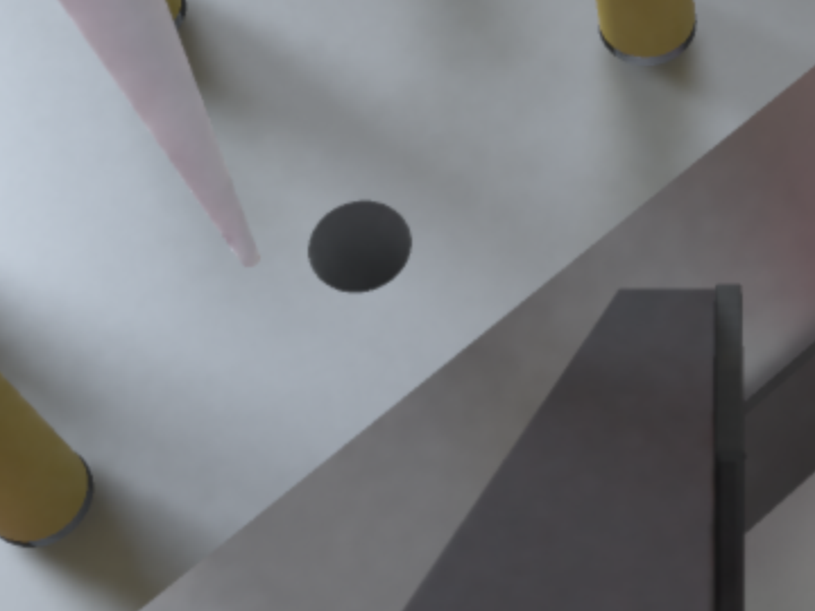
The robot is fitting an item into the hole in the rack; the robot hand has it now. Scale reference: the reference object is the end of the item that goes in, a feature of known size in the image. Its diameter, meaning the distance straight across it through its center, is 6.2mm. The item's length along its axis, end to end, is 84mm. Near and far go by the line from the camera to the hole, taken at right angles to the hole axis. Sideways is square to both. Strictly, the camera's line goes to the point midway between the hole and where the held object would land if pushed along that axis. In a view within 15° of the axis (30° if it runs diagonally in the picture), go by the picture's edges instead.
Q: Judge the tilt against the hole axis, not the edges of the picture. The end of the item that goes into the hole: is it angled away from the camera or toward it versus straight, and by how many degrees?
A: Toward the camera, 2°

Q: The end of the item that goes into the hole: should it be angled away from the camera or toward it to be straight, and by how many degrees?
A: Away from the camera, 2°

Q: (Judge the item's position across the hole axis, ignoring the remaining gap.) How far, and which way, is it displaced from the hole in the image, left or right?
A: 7.0 mm left

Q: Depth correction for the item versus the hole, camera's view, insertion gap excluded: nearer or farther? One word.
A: farther

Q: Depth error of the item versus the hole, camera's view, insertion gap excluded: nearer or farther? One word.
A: nearer
